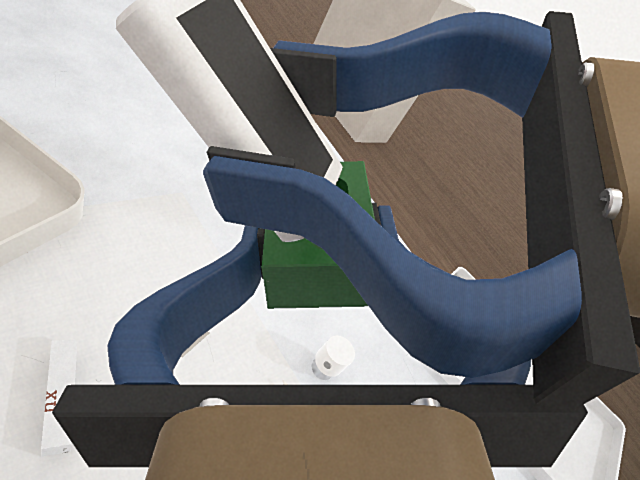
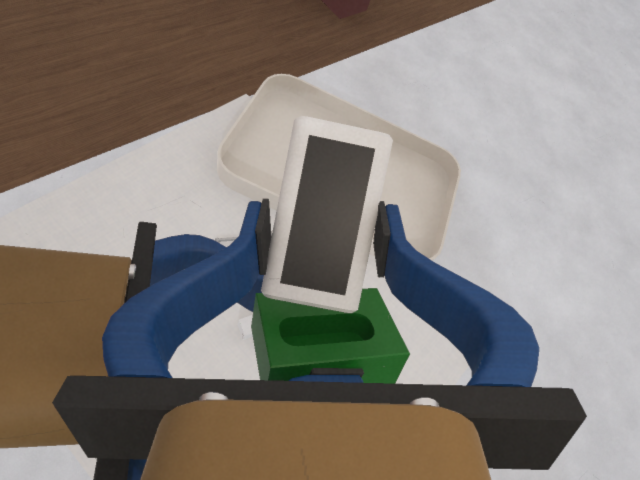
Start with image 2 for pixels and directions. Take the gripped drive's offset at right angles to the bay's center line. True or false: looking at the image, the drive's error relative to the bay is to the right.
False
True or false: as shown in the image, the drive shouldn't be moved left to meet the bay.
True
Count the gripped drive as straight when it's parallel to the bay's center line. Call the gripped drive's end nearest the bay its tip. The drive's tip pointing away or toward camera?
toward
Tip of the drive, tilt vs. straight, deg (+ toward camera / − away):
33°
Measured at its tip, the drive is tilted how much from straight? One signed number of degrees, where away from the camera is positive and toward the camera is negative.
-33°
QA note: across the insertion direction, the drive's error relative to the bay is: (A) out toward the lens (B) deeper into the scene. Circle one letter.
B
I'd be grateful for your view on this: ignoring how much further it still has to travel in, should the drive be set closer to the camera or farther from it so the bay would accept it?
closer
